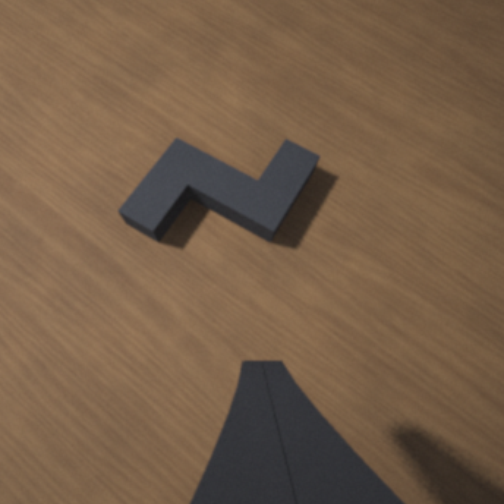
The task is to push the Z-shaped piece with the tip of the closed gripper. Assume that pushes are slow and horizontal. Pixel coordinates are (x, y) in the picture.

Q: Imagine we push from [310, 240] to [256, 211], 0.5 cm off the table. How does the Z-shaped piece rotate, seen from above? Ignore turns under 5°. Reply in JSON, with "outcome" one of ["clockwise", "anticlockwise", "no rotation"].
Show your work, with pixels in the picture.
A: In the picture, it goes mostly left.
The center of mass is at [223, 190].
The push's line passes through the center of mass.
Pushing left, through the center of mass, slides it with almost no turn.
Answer: {"outcome": "no rotation"}
